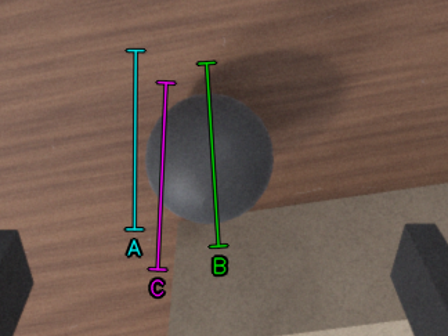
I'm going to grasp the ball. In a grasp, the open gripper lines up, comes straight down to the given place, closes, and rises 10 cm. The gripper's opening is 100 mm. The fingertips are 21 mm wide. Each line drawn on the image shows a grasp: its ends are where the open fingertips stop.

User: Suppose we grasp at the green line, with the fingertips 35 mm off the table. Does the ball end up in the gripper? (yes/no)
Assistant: yes
